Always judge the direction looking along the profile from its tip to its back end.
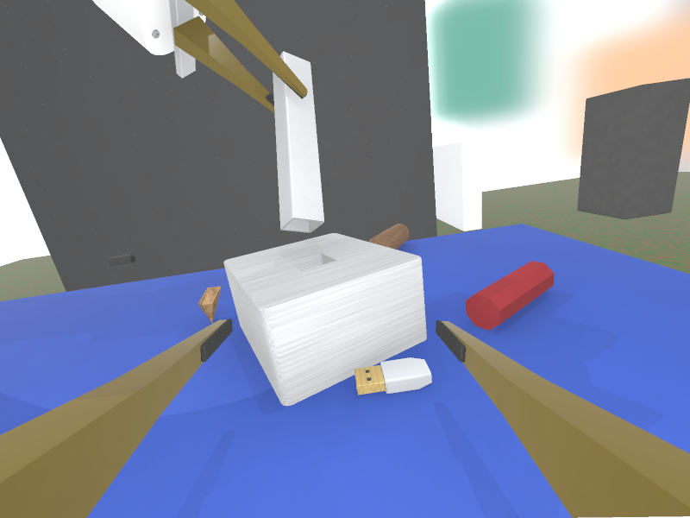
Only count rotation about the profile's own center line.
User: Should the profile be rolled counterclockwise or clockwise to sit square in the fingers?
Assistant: counterclockwise
